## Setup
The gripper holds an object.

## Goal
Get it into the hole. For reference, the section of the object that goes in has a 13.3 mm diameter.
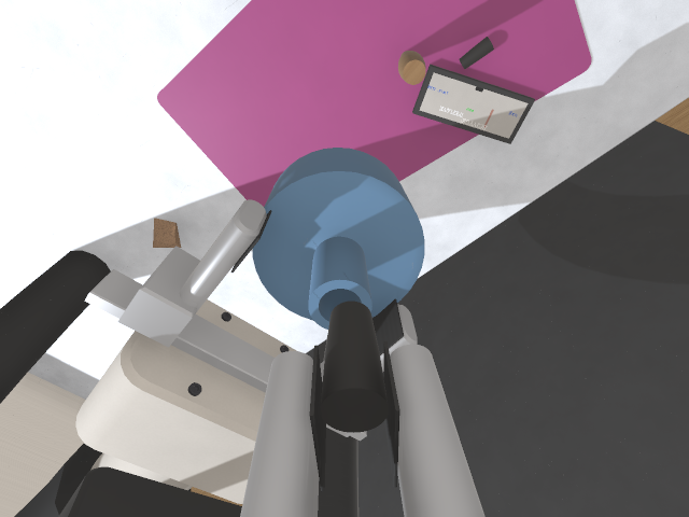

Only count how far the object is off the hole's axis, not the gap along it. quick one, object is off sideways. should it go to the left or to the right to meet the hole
to the left
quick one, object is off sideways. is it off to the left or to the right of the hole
to the right
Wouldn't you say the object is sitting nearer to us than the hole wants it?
Yes
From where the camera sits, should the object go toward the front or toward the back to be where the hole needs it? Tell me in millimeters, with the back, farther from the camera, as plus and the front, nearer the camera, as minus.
+7 mm
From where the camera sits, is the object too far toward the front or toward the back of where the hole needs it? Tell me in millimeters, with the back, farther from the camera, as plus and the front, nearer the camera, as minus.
-7 mm
